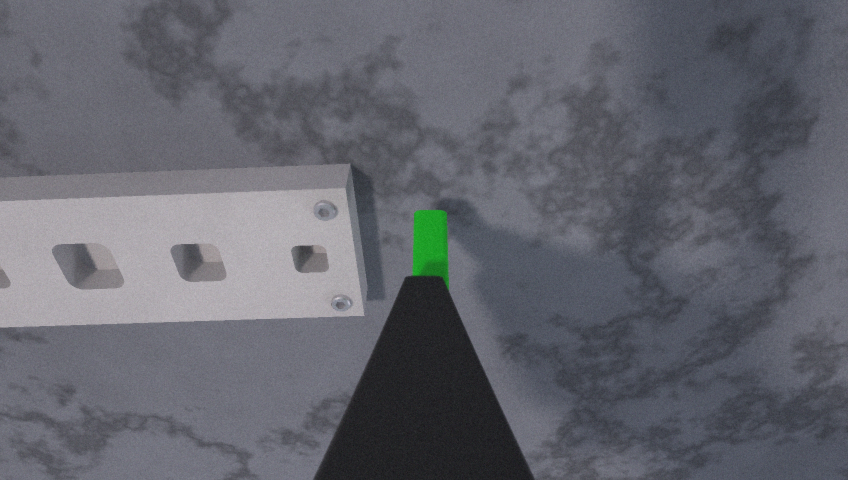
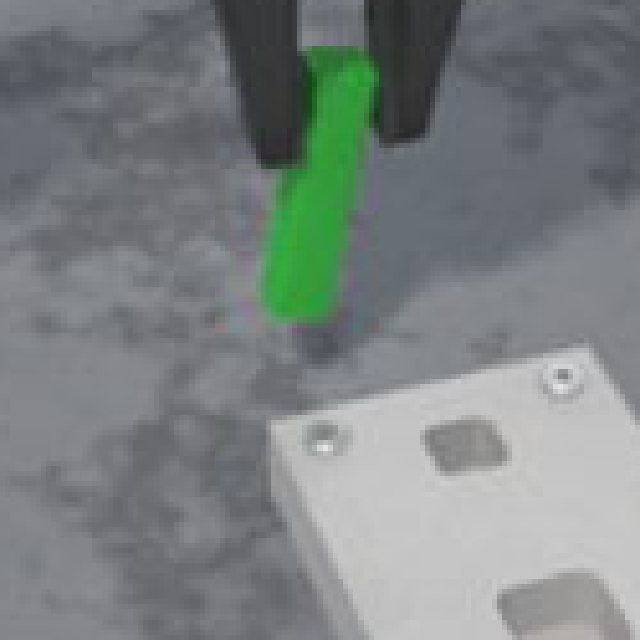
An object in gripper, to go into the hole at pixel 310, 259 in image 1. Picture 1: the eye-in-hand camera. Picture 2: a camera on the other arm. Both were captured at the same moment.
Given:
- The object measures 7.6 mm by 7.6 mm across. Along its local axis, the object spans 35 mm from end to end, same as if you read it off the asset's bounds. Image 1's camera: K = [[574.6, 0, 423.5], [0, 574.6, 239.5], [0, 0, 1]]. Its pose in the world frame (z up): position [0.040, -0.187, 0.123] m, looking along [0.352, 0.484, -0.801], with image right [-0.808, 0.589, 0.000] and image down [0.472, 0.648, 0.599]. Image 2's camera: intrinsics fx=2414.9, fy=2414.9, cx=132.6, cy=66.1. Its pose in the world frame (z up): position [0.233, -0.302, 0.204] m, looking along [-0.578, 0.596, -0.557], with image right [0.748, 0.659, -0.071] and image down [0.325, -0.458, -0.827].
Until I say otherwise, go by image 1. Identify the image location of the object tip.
(430, 221)
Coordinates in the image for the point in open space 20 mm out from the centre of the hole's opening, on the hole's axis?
(295, 316)
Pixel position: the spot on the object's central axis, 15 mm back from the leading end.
(430, 271)
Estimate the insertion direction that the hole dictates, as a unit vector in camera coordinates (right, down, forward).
[0.00, -0.60, 0.80]
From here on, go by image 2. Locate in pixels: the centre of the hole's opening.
(465, 445)
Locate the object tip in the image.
(294, 301)
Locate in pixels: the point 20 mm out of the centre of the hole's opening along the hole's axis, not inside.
(466, 311)
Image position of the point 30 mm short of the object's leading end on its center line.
(333, 98)
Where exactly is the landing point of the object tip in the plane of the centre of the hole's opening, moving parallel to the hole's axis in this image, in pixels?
(294, 306)
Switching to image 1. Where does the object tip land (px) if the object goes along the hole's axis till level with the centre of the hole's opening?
(430, 219)
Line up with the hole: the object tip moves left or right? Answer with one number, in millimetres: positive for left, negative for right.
27.4
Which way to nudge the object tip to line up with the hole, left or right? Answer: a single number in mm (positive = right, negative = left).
-27.4
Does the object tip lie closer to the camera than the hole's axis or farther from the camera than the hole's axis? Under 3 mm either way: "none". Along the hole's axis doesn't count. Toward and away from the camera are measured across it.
closer
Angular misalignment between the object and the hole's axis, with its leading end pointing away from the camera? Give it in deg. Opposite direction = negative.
-11
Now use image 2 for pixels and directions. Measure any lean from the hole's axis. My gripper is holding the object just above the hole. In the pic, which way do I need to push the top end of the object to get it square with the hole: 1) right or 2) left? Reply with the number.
2
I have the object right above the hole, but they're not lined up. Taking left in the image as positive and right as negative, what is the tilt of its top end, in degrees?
-11°
